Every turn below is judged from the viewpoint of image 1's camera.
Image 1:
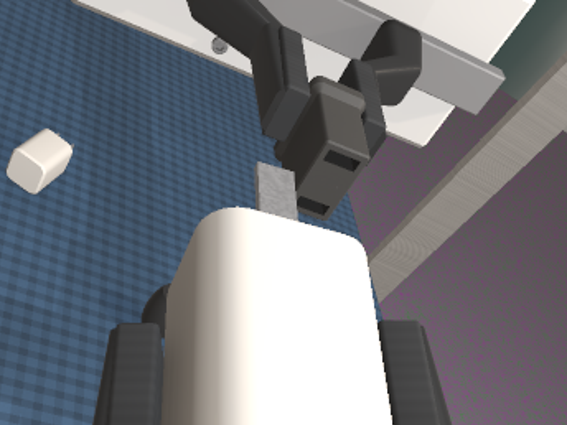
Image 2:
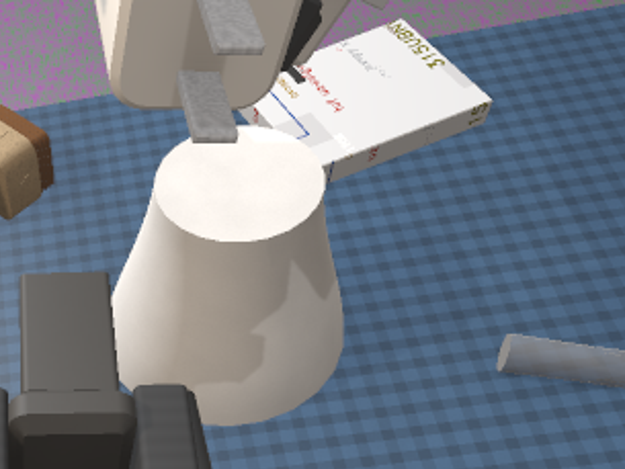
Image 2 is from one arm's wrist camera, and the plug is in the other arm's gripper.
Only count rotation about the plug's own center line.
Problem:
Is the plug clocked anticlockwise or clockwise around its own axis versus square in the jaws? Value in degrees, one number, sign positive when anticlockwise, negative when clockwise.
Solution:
-20
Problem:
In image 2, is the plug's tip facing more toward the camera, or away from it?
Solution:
Toward
